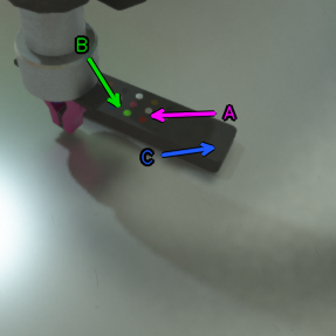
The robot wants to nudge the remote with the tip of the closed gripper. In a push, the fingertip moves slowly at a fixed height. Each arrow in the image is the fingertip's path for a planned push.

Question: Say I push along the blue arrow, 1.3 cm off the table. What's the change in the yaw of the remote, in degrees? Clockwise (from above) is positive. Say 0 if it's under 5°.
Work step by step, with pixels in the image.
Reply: The push goes from [163, 154] to [212, 147].
In the image, it goes mostly right.
The center of mass is at [144, 115].
The push's line passes below the center of mass.
Pushing right, below the center of mass, turns it counterclockwise.
Answer: -14
